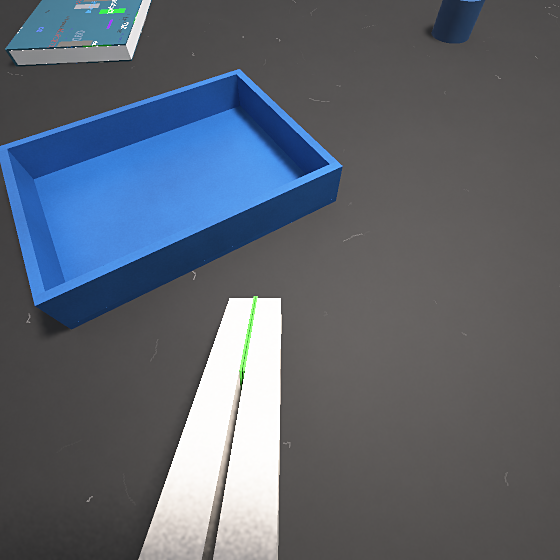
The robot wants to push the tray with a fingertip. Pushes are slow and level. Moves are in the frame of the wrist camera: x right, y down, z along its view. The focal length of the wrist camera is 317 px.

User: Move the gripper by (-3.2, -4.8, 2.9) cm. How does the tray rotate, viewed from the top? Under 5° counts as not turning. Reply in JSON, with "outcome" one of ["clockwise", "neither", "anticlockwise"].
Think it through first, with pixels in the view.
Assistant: The push goes from (256, 311) to (189, 198).
In the view, it goes mostly up.
The center of mass is at (173, 181). Projected to the push's height, it's at (170, 173).
The push's line passes through the center of mass.
Pushing up, through the center of mass, slides it with almost no turn.
Answer: {"outcome": "neither"}
